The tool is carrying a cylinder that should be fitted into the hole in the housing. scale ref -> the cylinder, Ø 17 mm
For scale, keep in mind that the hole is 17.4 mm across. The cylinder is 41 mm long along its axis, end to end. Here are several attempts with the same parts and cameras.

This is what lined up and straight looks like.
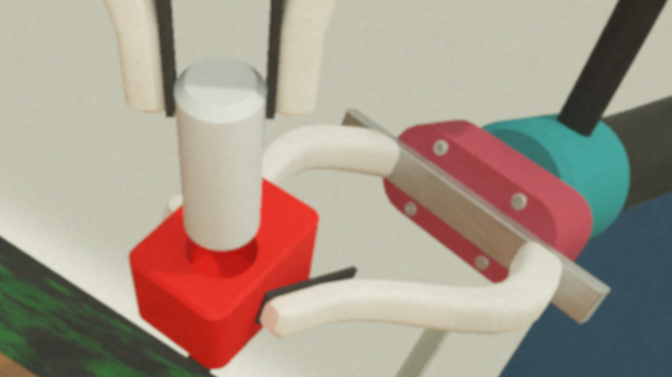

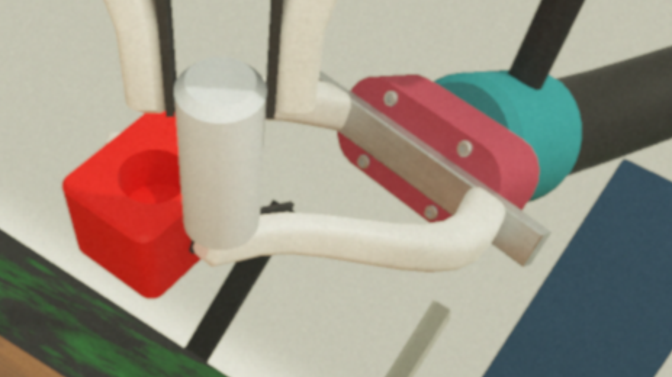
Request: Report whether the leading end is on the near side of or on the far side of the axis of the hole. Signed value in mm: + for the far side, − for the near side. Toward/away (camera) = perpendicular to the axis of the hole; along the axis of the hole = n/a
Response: -18.5
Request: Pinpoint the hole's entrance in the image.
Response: (153, 175)
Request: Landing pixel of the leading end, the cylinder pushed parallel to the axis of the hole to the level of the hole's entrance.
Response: (221, 232)

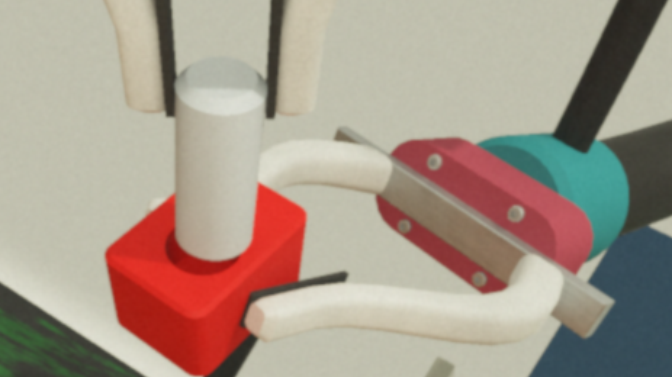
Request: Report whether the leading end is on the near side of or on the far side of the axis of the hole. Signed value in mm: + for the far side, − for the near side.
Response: 1.4
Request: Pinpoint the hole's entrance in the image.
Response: (203, 245)
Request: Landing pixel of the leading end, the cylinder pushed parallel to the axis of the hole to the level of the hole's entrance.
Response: (213, 240)

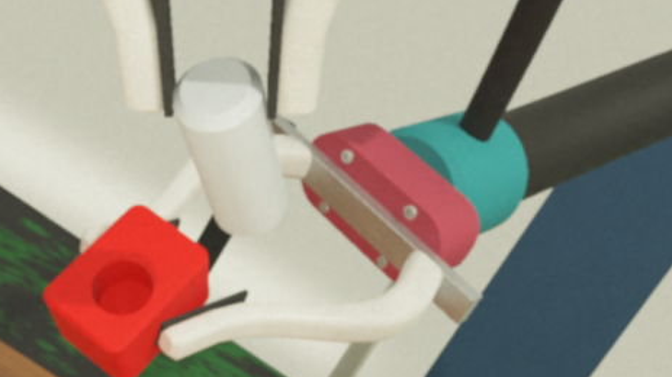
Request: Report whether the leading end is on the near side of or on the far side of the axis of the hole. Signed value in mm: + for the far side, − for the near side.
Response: -5.8
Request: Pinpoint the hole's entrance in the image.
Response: (122, 287)
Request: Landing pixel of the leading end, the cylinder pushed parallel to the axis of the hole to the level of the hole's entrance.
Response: (247, 292)

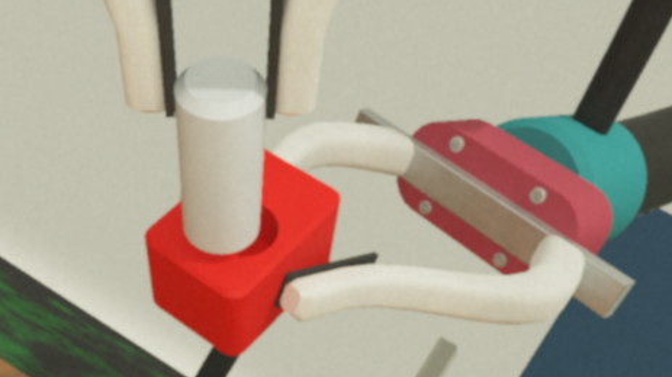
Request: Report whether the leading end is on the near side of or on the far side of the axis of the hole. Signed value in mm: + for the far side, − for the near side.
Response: -2.4
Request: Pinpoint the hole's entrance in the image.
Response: (241, 227)
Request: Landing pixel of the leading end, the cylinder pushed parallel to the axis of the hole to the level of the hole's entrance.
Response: (221, 235)

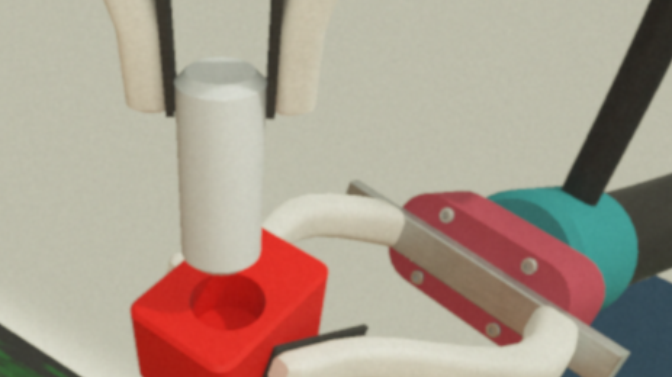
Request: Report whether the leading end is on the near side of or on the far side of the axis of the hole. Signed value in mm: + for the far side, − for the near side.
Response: 2.9
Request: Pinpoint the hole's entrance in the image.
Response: (227, 300)
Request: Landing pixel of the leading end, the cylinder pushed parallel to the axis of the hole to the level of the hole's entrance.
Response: (221, 291)

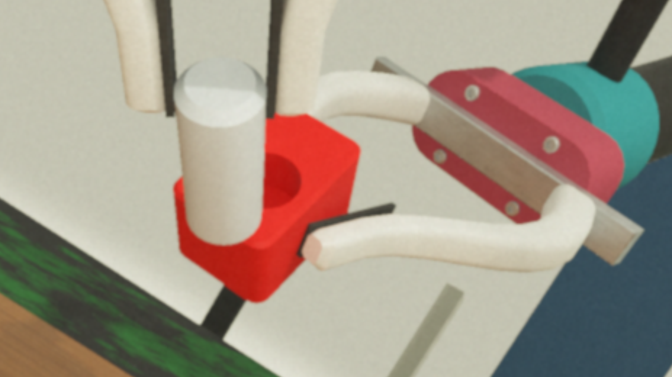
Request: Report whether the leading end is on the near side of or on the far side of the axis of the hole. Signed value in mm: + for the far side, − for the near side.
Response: -13.4
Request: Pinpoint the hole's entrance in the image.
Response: (265, 179)
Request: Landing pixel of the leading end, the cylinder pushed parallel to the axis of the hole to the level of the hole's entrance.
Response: (224, 224)

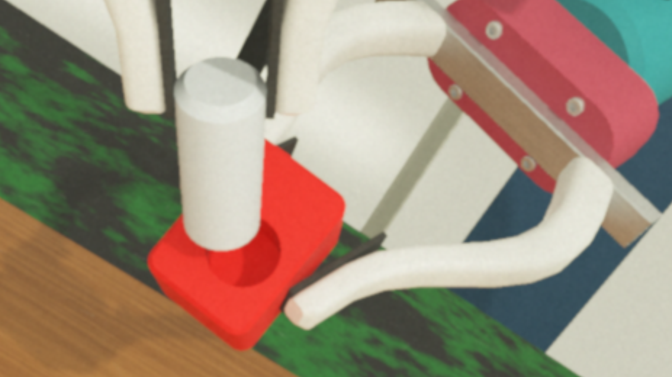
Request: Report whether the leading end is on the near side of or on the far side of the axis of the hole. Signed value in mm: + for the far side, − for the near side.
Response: 5.9
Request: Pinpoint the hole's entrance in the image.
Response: (243, 250)
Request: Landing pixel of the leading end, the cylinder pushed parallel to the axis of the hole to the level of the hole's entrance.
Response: (222, 229)
